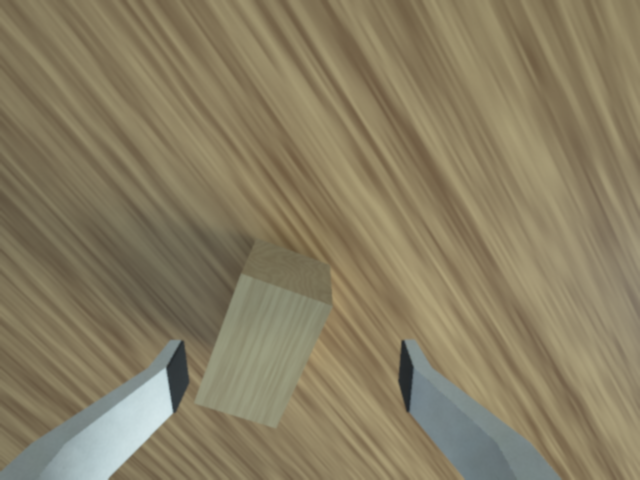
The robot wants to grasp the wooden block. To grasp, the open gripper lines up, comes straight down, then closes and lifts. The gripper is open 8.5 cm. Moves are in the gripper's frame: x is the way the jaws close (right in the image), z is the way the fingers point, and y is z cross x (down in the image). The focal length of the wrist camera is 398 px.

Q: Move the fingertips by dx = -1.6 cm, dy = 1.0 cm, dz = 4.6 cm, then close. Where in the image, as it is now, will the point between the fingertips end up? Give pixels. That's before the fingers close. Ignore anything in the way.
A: (267, 322)

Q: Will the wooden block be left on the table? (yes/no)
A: no

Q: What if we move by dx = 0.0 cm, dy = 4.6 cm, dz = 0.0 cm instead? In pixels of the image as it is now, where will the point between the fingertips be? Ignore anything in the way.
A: (295, 449)

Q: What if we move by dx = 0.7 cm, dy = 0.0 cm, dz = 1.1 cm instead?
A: (311, 345)

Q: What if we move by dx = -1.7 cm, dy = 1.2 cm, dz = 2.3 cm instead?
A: (260, 353)
